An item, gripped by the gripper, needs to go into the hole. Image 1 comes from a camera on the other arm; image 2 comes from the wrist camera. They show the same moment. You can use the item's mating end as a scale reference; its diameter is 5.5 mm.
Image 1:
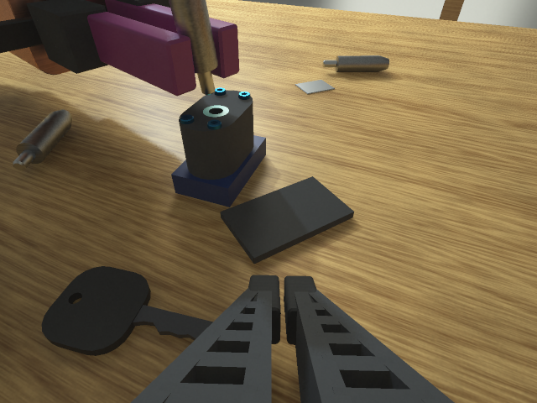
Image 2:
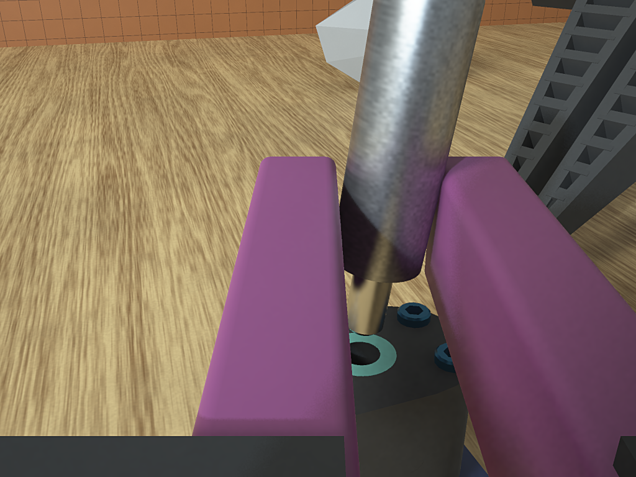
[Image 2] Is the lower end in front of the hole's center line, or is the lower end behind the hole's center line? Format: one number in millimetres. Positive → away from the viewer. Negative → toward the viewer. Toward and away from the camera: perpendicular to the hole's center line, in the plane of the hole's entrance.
-3.4

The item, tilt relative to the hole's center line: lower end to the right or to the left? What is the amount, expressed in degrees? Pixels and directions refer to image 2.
Left, 7.8 deg

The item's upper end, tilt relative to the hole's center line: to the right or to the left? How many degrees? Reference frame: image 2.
Right, 7.8 deg
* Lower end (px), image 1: (208, 92)
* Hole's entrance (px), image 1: (215, 111)
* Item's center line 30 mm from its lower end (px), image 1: (189, 11)
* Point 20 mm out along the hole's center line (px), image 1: (210, 61)
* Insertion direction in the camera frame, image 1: [0.00, 0.76, 0.65]
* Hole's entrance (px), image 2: (360, 353)
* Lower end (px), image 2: (362, 327)
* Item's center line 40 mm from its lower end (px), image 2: (422, 33)
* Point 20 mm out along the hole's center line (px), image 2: (364, 232)
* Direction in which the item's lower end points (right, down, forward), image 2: [-0.14, 0.89, 0.44]
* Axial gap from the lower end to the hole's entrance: 6.9 mm
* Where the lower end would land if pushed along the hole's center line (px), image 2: (361, 367)
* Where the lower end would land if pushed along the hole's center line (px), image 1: (210, 108)

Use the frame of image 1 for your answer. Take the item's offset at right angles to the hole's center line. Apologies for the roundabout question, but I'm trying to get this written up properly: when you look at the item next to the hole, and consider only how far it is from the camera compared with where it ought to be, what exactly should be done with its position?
Move it closer to the camera

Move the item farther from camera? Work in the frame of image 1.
No

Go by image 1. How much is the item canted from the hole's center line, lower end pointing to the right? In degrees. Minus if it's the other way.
6.1

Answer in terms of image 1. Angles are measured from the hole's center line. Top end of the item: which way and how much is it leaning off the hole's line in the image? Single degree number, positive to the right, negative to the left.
-6.1°
